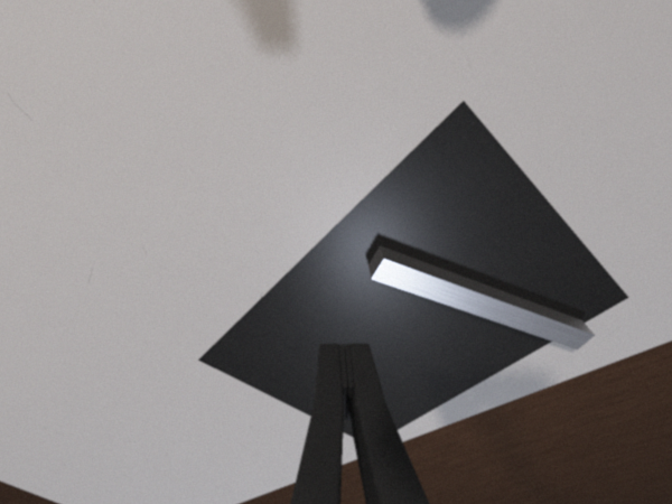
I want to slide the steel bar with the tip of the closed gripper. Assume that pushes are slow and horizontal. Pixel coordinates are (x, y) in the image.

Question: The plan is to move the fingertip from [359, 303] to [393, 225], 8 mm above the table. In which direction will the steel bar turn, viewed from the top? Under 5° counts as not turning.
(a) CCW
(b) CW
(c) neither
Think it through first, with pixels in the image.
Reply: In the image, it goes mostly up.
The center of mass is at [485, 301].
The push's line passes left of the center of mass.
Pushing up, left of the center of mass, turns it clockwise.
Answer: b
